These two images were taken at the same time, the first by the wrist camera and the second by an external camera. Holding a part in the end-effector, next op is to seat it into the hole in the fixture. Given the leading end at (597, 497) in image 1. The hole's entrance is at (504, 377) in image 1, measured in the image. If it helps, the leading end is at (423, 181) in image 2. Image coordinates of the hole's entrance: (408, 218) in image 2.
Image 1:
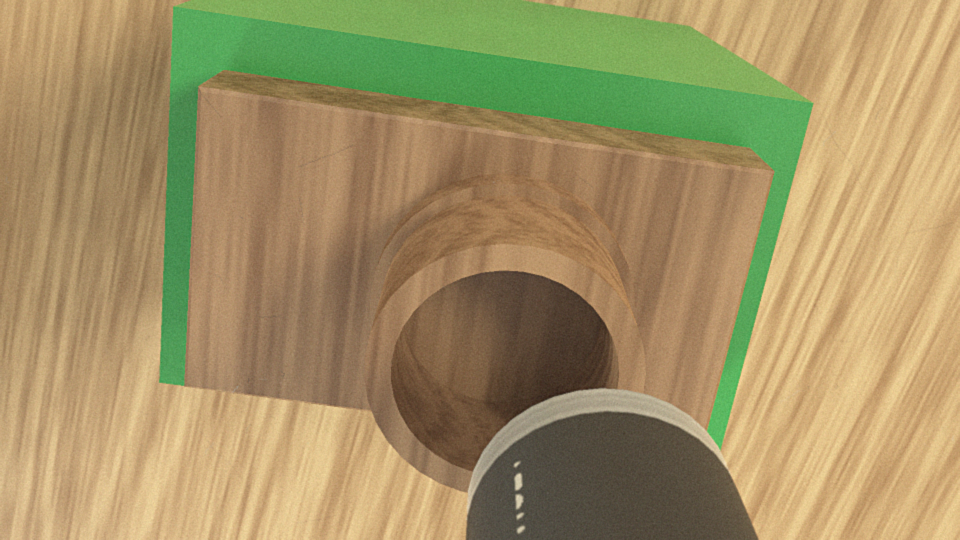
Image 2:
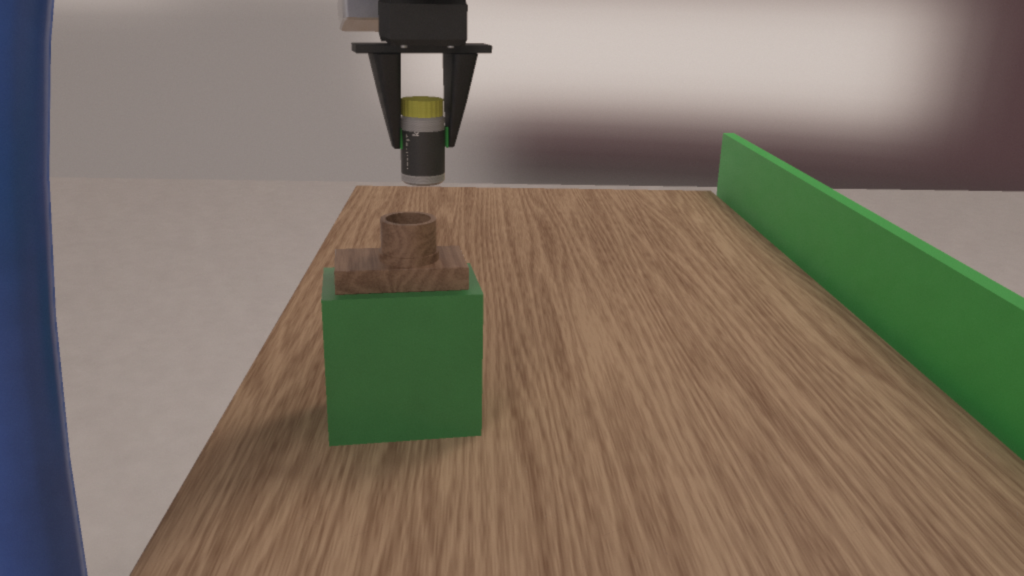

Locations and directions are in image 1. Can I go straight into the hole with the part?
No. Shift the part 11 mm left and 4 mm toward the camera. Then guide it straight in.
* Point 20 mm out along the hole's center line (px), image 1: (507, 443)
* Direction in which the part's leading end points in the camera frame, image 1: [0.01, -0.35, 0.94]
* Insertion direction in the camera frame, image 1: [0.01, -0.35, 0.94]
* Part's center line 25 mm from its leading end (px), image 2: (422, 149)
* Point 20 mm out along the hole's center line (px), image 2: (407, 193)
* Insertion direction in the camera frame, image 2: [-0.02, 0.94, 0.34]
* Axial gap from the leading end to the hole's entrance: 29 mm
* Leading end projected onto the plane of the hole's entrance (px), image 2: (423, 218)
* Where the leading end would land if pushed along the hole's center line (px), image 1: (578, 392)
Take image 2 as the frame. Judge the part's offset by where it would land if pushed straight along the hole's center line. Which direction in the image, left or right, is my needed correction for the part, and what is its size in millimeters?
Left, 12 mm
